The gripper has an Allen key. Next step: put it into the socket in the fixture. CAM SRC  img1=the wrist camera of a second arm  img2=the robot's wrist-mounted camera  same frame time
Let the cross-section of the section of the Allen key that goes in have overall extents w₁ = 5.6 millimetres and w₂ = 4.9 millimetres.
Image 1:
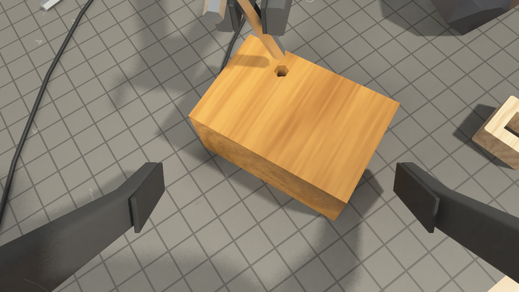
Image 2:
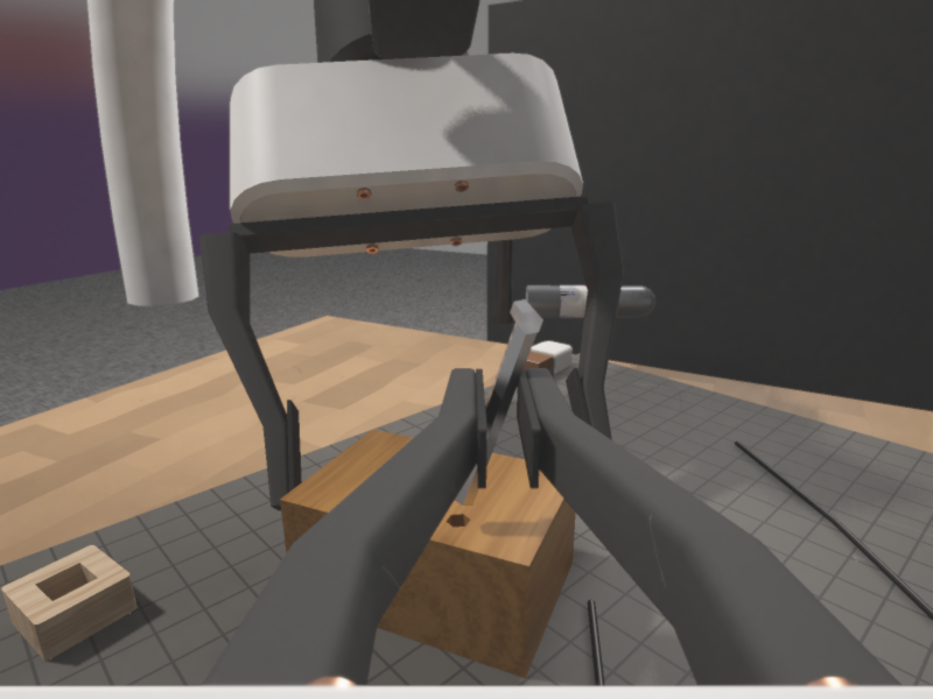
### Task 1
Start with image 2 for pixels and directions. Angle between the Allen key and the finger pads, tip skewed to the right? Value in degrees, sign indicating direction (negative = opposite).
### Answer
-19
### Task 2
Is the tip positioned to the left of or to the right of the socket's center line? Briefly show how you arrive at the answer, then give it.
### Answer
Tip at (462, 500), socket at (458, 520)
Gap along the axis ≈ 7.2 mm
Pushed straight in, it lands at (462, 526)
Its miss has a component of 4.4 px to the right
Scale that way ≈ 4.12 px/mm
Offset = 4.4 / 4.12 = 1.1 mm
Answer: Right
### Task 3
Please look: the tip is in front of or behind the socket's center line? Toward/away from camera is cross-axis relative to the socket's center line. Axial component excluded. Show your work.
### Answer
Image 2: tip at (462, 500), socket at (458, 520)
Image 1: tip at (279, 54), socket at (281, 71)
Let g be the gap along the axis, d the offset away from image 2's camera, and s the offset to the right in image 2
s ≈ 1.1 mm
In image 2 it looks 4.5 mm out along the axis: 0.83 g + 0.56 d = 4.5
In image 1 it looks 6.3 mm out along the axis: 0.57 g - 0.82 d + 0.08 s = 6.3
Solving: g = 7.2 mm, d = -2.6 mm
Answer: In front
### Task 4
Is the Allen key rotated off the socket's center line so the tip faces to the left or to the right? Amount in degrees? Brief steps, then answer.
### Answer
Tip at (462, 500)
30 mm back along its center line: (505, 385)
If it were straight, that would be at (461, 383)
The difference has a component of 44.3 px to the right
At about 4.45 px/mm, that's 44.3 / 4.45 = 10.0 mm
Its tail end leans asin(10.0 / 30) = 19° that way, so its tip points to the left
Answer: Left, 19 degrees
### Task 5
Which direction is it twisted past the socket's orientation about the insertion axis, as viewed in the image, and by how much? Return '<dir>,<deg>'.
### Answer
counterclockwise,23
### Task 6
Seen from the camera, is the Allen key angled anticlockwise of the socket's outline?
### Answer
Yes
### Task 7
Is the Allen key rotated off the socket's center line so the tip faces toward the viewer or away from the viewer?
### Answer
Toward
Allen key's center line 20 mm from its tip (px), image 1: (258, 23)
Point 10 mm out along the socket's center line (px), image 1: (281, 55)
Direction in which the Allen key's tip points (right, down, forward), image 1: [0.40, 0.28, 0.87]
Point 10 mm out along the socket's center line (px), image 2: (457, 484)
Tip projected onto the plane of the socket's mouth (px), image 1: (279, 65)
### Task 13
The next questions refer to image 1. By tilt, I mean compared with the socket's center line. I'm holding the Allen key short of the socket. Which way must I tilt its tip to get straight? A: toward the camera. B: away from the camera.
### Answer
A
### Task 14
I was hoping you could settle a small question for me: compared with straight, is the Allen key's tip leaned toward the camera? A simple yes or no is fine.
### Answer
No
